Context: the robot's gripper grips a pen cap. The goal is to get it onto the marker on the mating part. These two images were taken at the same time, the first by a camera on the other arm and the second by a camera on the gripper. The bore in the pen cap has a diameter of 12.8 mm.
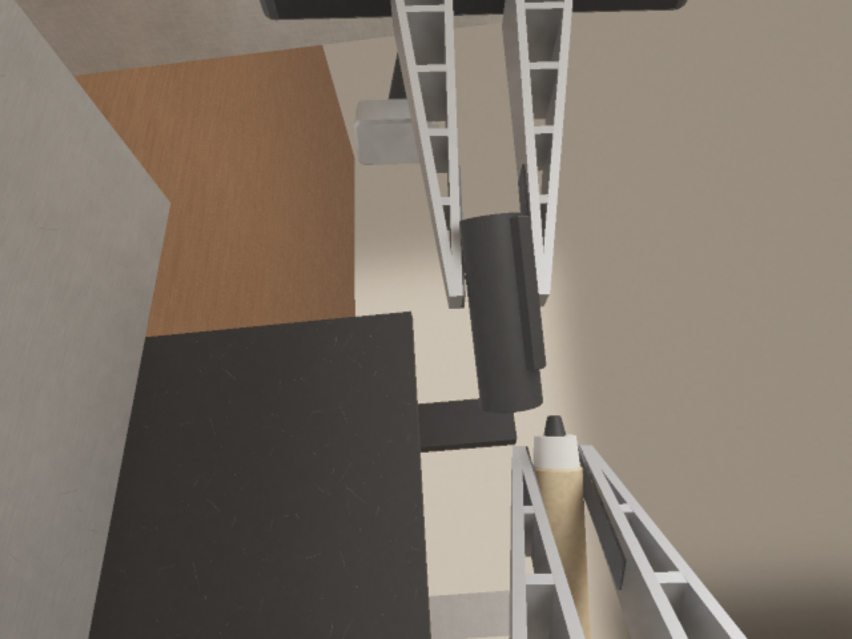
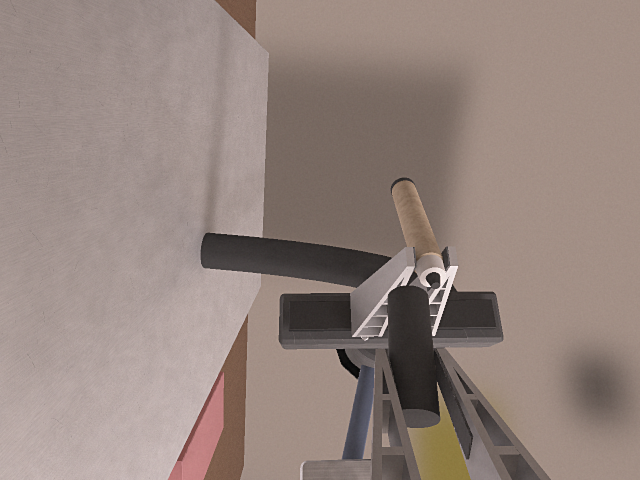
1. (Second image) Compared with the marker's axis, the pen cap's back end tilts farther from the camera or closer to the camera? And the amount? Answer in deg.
8° farther
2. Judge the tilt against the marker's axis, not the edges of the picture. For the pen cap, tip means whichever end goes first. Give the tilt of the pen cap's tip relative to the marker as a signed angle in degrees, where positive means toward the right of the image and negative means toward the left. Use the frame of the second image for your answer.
+9°
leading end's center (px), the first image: (511, 405)
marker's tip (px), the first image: (554, 415)
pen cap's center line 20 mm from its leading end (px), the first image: (502, 325)
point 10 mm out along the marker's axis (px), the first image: (552, 376)
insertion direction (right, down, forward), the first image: [0.02, 0.99, -0.12]
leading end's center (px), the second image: (407, 297)
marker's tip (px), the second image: (435, 285)
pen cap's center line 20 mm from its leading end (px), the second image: (410, 343)
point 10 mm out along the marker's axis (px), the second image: (441, 304)
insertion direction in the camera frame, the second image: [-0.01, -0.59, 0.81]
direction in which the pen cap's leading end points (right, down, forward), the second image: [0.09, -0.73, 0.68]
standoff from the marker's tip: 3 mm
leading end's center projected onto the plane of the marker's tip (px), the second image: (406, 291)
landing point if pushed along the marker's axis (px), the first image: (512, 417)
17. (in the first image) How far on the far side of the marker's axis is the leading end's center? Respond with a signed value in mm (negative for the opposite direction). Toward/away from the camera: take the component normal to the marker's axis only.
-5
